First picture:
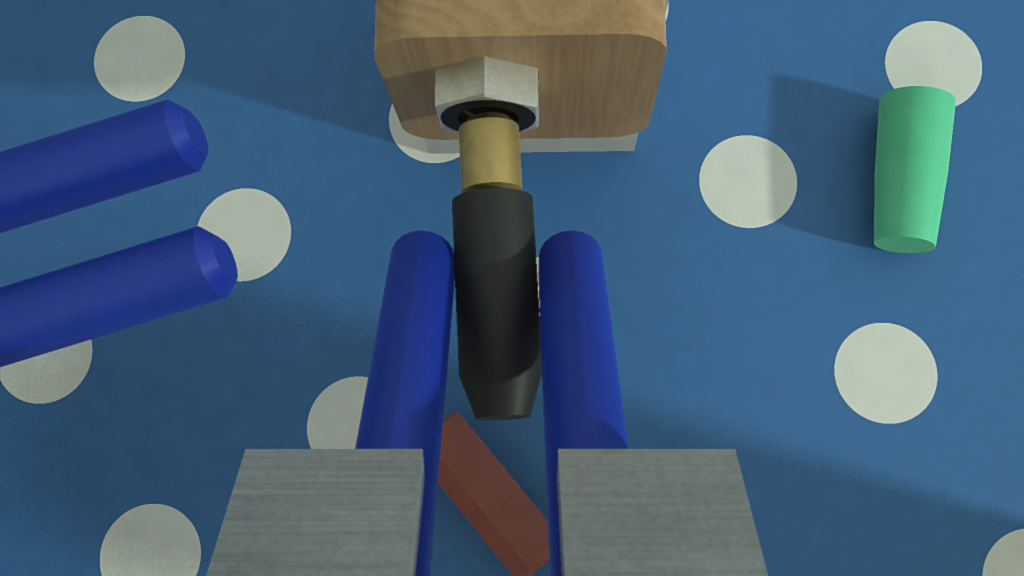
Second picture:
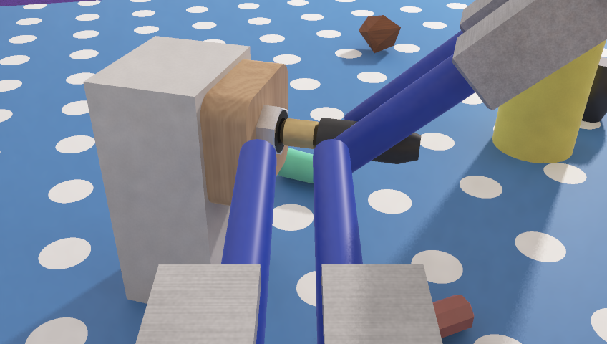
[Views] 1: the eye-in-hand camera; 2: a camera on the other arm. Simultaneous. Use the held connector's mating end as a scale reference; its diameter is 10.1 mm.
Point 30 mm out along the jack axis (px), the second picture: [362, 143]
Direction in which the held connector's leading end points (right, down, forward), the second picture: [-0.97, -0.13, 0.19]
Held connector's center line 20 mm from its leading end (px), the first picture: [494, 235]
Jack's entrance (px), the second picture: [281, 131]
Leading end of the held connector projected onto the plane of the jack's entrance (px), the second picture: [281, 131]
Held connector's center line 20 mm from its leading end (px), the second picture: [336, 137]
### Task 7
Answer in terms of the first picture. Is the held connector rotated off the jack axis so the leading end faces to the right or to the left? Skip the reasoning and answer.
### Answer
Left
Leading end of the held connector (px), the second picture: [282, 131]
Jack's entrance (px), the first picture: [488, 118]
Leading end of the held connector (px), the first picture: [488, 120]
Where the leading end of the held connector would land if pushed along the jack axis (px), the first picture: [488, 118]
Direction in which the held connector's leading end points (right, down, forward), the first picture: [-0.05, -0.98, 0.21]
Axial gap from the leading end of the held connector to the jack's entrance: 0.3 mm
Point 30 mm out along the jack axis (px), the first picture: [487, 293]
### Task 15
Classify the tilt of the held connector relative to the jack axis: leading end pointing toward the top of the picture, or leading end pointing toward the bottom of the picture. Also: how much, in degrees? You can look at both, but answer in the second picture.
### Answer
1° down
